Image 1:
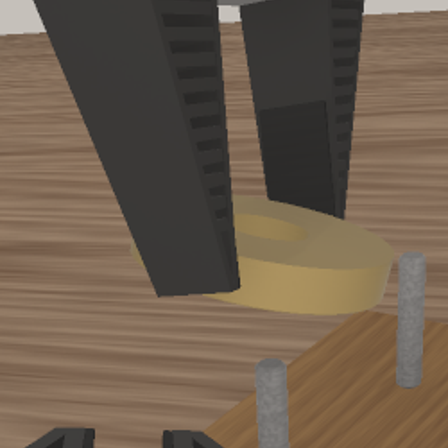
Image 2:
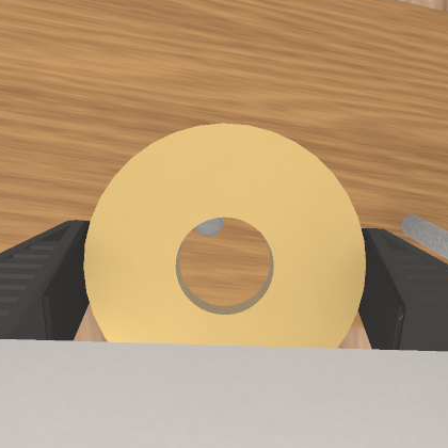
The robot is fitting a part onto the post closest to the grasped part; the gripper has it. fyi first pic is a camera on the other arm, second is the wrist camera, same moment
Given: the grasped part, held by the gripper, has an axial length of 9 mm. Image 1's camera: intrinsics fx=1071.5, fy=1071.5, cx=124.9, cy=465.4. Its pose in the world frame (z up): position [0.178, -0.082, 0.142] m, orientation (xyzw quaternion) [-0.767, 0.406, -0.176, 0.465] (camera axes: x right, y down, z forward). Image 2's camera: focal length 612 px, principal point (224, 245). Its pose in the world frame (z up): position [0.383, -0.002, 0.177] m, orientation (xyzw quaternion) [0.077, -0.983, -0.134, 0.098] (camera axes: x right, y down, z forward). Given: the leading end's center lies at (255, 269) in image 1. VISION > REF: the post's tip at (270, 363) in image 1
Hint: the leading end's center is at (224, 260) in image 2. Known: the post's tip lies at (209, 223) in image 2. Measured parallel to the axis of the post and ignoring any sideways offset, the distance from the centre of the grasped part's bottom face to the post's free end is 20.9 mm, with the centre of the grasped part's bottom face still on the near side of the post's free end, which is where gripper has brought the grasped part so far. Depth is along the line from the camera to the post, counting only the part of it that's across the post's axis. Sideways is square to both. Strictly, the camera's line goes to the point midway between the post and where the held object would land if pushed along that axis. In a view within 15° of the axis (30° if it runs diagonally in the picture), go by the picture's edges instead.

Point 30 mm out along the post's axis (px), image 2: (233, 263)
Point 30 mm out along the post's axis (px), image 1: (264, 227)
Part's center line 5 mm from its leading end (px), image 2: (224, 263)
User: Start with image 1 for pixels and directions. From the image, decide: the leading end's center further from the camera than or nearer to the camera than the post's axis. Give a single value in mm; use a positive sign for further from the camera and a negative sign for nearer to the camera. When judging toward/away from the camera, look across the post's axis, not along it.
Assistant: 0.9
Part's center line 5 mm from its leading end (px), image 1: (260, 246)
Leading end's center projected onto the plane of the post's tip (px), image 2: (209, 233)
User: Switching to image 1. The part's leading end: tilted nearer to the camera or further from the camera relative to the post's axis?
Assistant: Nearer
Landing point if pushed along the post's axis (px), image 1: (260, 361)
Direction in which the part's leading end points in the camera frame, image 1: [-0.15, 0.88, 0.45]
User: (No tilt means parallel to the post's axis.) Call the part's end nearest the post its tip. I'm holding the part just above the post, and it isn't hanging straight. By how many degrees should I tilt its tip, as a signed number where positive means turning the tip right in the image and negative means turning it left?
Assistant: 14°
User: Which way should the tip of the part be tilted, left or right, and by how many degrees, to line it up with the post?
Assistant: Right, 14 degrees
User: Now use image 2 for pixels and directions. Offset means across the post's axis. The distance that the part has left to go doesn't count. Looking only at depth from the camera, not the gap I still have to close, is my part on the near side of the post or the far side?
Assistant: It's on the far side.
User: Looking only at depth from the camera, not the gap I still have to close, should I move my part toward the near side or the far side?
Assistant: Toward the near side.
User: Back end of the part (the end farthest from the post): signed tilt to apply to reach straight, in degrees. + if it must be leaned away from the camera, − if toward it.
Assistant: 15°
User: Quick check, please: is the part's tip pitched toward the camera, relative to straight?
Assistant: No
